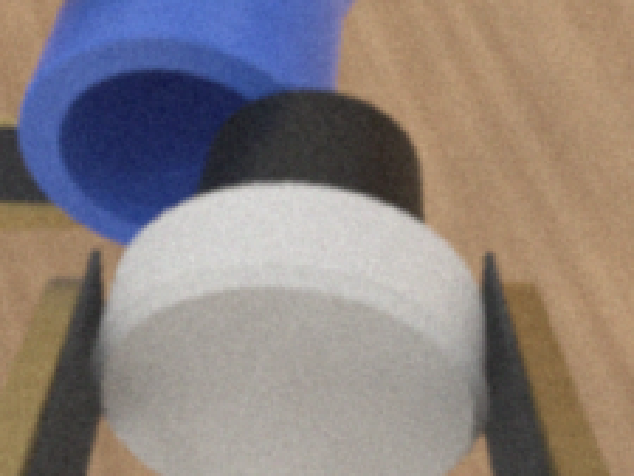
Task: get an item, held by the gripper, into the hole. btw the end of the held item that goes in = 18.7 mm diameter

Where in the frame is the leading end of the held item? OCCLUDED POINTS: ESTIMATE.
(314, 173)
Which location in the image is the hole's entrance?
(173, 157)
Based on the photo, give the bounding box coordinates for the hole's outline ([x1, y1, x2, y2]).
[58, 69, 287, 235]
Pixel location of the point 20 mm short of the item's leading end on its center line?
(291, 371)
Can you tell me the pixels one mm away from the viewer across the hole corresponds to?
8.5
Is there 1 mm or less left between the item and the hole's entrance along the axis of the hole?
Yes
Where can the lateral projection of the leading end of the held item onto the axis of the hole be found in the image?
(171, 164)
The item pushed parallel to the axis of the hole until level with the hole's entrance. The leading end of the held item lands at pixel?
(314, 167)
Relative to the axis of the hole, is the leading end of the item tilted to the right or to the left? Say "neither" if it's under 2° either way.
neither
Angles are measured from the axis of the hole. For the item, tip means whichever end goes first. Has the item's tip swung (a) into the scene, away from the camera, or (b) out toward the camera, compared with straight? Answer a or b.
a
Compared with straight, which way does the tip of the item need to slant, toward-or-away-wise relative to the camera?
Toward the camera
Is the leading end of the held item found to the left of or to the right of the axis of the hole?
Right
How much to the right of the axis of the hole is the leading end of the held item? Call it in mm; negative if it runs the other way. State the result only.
12
